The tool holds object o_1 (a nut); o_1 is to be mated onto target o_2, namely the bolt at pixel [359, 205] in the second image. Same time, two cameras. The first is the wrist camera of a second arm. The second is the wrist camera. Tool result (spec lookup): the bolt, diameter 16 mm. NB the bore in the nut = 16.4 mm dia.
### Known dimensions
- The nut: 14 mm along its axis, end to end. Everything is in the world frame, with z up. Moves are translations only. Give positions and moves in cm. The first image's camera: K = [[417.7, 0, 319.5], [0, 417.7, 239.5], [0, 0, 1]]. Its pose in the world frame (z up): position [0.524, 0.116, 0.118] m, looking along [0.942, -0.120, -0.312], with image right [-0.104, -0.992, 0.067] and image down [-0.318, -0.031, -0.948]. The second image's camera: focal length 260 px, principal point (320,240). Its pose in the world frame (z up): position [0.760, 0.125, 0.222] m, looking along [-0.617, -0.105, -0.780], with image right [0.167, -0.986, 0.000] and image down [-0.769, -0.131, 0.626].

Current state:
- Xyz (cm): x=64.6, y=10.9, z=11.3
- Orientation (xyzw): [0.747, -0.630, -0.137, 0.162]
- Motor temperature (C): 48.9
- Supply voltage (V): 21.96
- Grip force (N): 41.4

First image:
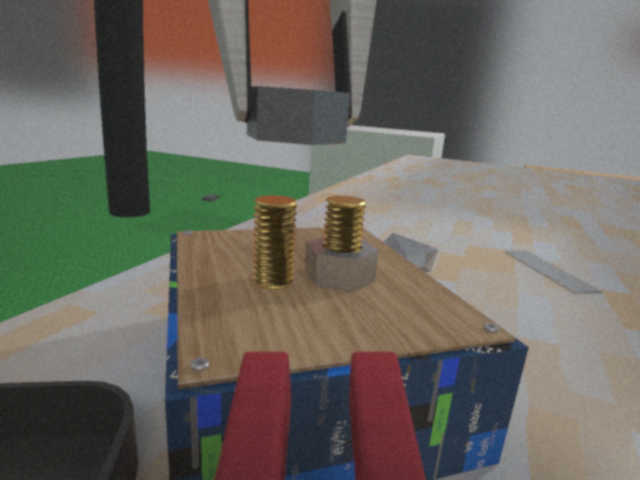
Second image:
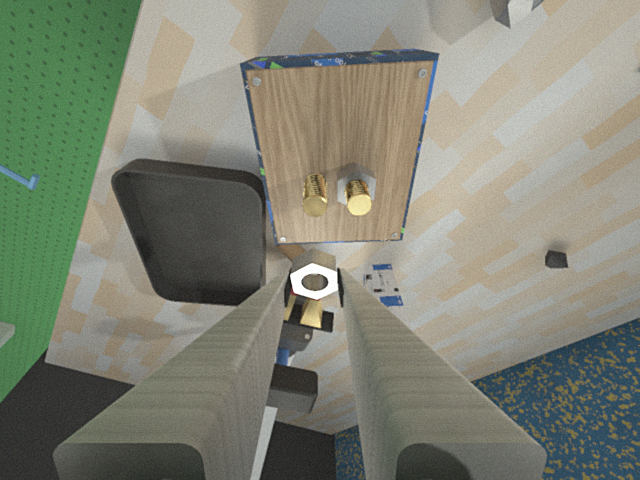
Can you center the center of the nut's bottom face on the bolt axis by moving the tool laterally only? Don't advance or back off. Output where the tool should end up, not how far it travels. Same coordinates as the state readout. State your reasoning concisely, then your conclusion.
Now at x=64.6, y=10.9, z=11.3
Move by x=3.3, y=-2.2, z=0.0
x: 64.6 + 3.3 = 67.9
y: 10.9 - 2.2 = 8.7
z: 11.3 + 0.0 = 11.3
So: x=67.9, y=8.7, z=11.3
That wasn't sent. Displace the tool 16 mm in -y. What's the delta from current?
x=0.0, y=-1.6, z=0.0
